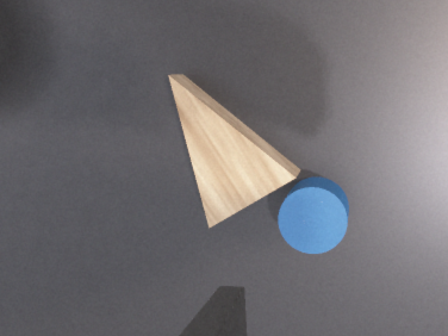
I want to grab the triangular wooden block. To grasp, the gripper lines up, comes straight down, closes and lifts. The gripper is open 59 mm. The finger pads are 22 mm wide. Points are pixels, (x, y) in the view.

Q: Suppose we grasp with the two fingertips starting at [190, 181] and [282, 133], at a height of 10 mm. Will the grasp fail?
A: No.
